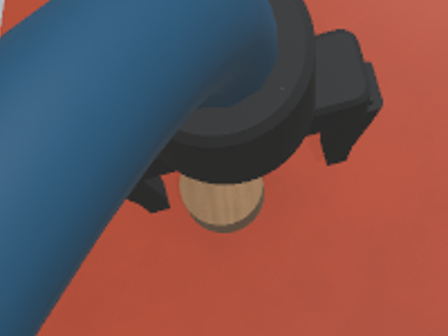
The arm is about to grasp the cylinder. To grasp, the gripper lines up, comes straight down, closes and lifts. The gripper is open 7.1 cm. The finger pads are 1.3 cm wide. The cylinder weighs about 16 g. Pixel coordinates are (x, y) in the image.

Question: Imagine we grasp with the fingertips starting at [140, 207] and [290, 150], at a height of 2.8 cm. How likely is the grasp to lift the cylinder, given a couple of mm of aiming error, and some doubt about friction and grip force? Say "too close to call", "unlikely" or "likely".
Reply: unlikely
